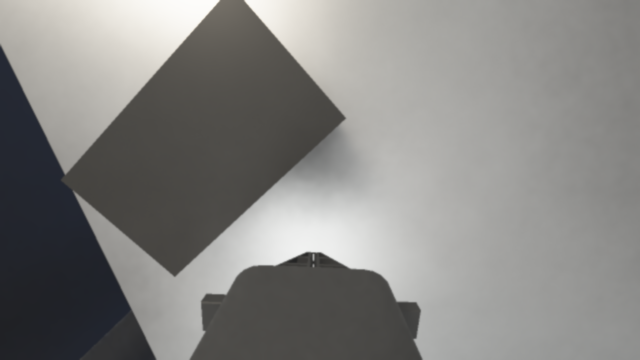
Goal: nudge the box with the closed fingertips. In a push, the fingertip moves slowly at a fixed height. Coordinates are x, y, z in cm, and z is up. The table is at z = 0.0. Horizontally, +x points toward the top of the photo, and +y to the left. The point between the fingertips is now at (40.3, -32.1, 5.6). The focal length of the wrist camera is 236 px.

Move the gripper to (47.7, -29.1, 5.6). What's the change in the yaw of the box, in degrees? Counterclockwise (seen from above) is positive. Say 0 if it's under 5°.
18

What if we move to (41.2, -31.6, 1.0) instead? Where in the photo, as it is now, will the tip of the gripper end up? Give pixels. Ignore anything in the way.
(309, 217)

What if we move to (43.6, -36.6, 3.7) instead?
(378, 199)

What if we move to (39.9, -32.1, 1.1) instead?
(315, 232)

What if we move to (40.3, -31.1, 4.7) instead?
(301, 248)
